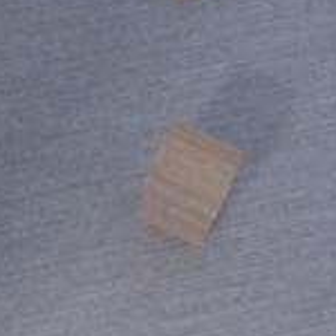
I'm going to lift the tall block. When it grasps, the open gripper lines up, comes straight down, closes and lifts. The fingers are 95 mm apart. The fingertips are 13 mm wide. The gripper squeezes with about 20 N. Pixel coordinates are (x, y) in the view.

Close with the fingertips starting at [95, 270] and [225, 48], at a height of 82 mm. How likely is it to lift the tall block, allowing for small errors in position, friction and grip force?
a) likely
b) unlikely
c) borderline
c
